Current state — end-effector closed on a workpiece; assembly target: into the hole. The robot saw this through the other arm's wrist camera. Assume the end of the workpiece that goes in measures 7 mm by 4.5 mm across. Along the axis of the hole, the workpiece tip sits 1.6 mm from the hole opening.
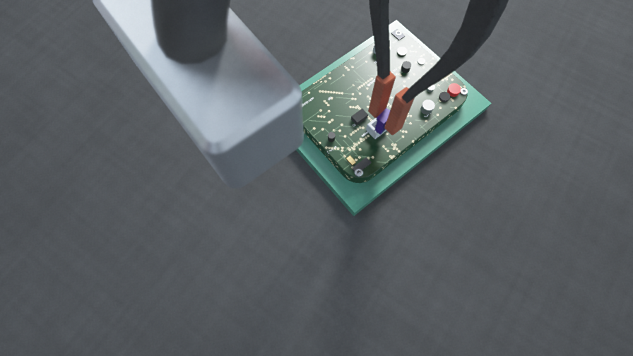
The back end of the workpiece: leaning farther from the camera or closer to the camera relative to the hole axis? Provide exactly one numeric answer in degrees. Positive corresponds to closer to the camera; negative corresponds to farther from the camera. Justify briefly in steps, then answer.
If it were straight, the workpiece would be seen about 30° from end-on
It's seen about 30° from end-on
Its back end leans 30 - 30 = 0°
So: 0
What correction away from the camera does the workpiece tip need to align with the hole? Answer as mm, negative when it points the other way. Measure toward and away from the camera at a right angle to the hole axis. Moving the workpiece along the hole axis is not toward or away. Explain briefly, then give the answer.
Bottom at (381, 128), hole at (378, 123)
Gap along the axis ≈ 1.6 mm
Pushed straight in, it lands at (380, 130)
Its miss has a component of 5.6 px closer to the camera
Scale that way ≈ 1.52 px/mm
Offset = 5.6 / 1.52 = 3.7 mm
So: 3.7
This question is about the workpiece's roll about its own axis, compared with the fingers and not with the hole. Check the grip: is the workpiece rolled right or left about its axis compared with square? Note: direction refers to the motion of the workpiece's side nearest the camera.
right
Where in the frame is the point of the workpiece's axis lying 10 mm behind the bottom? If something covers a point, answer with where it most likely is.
(383, 119)
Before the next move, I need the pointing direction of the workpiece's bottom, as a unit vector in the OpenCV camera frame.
[0.01, 0.37, 0.93]
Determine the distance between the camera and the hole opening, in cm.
22.4 cm
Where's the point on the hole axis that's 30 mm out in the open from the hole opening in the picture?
(387, 94)
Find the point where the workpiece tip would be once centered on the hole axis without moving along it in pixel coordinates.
(379, 122)
